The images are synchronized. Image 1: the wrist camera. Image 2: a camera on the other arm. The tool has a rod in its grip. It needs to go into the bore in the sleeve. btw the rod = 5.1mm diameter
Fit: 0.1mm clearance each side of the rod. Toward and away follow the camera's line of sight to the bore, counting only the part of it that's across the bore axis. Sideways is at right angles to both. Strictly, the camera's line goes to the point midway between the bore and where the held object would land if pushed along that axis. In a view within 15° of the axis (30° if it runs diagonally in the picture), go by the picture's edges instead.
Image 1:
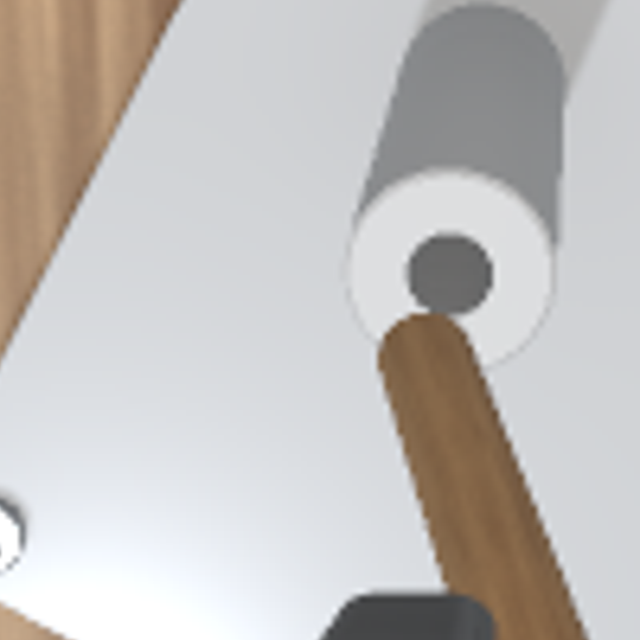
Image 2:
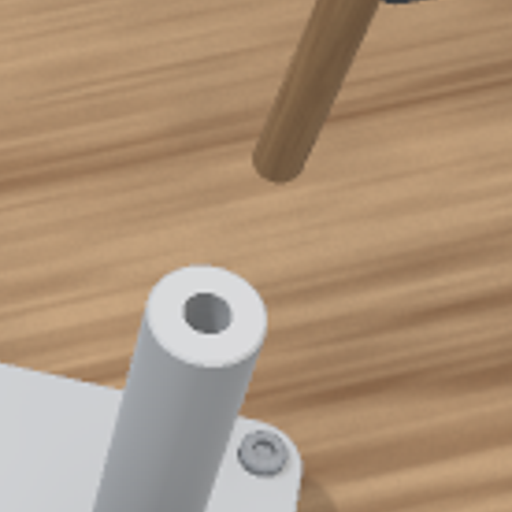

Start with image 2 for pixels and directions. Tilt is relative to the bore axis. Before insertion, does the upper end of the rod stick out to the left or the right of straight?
right
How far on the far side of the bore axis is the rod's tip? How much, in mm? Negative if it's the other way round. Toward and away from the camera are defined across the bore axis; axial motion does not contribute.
1.6
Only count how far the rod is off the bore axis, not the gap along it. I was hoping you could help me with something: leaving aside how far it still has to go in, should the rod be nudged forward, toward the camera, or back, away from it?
forward
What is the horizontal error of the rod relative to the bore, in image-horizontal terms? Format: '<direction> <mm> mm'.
right 2.2 mm
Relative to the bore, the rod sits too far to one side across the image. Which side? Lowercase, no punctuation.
right
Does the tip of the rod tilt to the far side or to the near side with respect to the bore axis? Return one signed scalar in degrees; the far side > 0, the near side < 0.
9
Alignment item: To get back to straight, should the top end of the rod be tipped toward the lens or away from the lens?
The top end should be tipped 9° away from the lens.
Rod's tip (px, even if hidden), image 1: (424, 354)
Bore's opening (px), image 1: (449, 275)
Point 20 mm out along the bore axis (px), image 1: (433, 367)
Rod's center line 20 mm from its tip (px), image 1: (471, 490)
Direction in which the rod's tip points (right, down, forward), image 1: [-0.15, -0.26, 0.95]
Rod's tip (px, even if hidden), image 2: (276, 162)
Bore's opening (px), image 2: (207, 313)
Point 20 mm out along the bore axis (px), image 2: (239, 208)
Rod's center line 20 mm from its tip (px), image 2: (319, 67)
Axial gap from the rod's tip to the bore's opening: 26.9 mm
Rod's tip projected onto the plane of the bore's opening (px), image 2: (231, 307)
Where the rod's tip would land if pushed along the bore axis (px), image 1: (446, 231)
